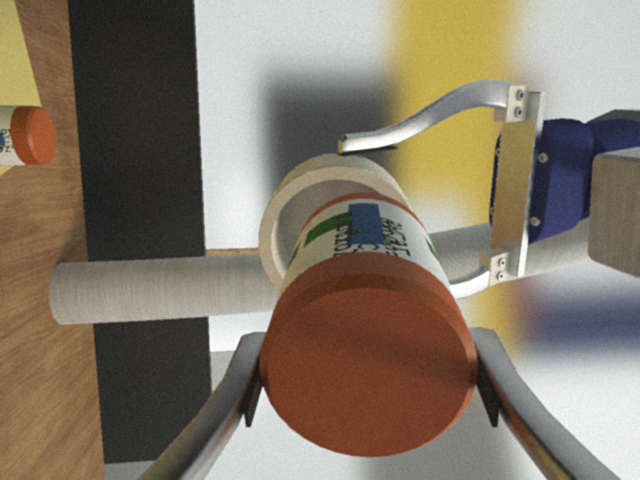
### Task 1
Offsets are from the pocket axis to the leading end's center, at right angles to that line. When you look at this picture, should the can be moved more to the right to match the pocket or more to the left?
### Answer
left
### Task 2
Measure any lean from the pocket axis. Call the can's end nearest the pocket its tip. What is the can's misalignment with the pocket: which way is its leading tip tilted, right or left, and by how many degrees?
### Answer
Right, 2 degrees
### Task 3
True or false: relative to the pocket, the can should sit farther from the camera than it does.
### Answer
True
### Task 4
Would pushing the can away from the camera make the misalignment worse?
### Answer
No
